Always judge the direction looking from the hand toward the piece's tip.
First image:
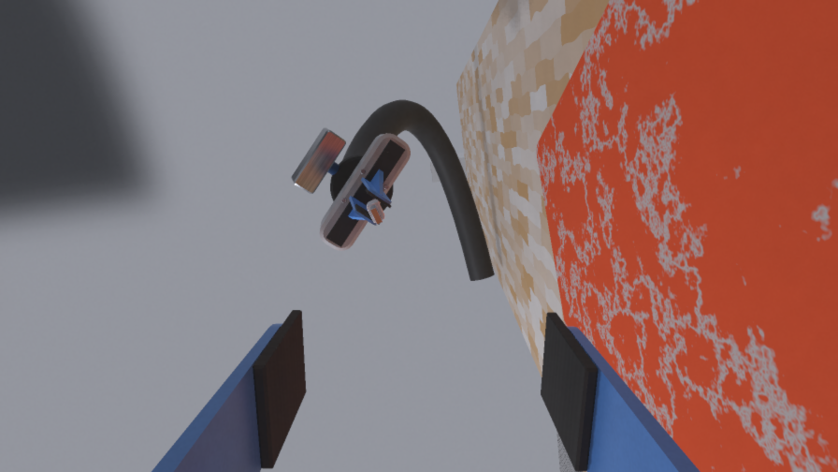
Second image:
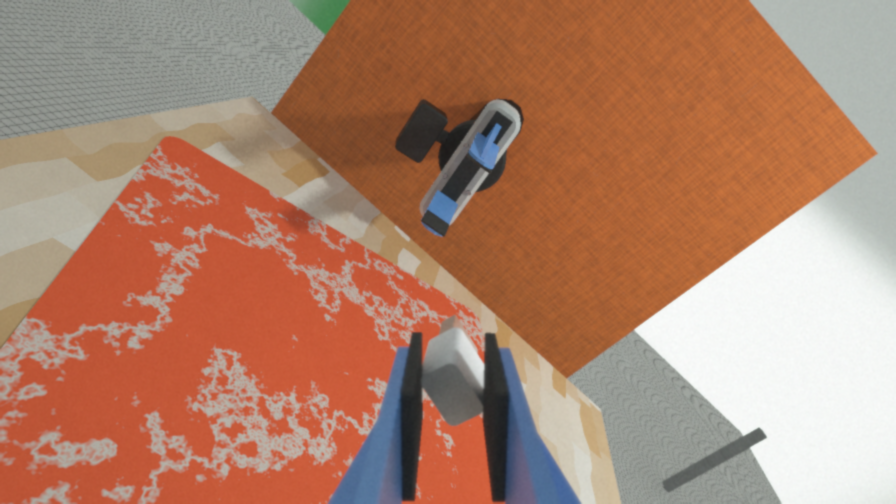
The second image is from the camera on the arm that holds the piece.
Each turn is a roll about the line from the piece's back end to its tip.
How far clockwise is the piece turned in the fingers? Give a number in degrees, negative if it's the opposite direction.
-32
